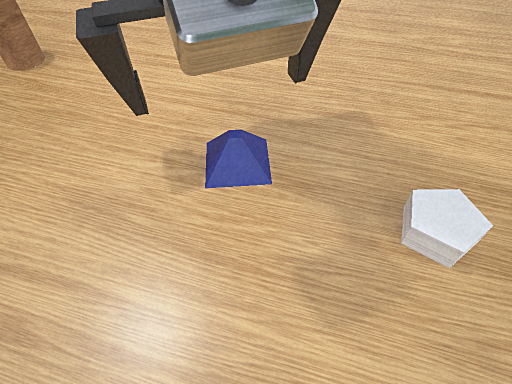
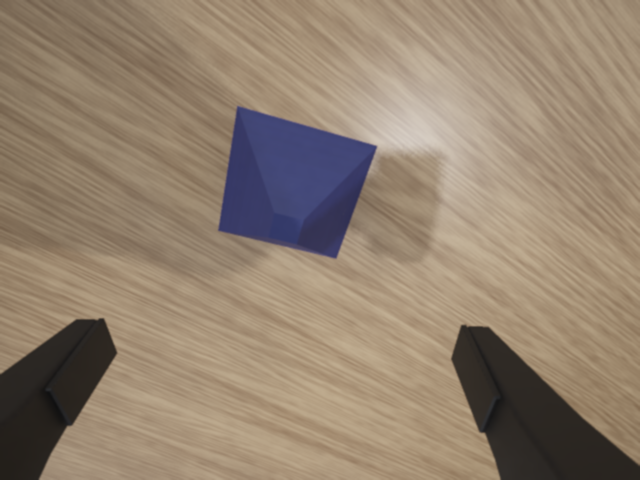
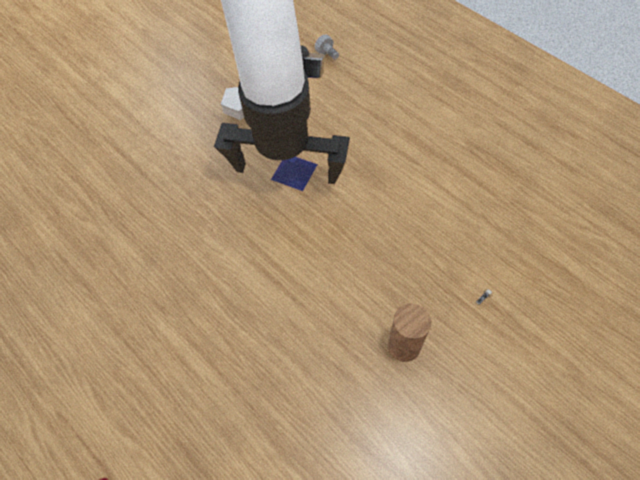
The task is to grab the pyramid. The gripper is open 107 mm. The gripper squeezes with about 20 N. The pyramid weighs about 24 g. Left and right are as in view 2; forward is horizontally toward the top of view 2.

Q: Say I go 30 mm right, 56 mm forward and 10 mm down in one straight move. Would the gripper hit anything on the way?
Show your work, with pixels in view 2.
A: Path of the gripper's tip: (284, 338) to (394, 151)
Height above the table: 40 mm to 31 mm
Nothing is in the way.
Answer: No.
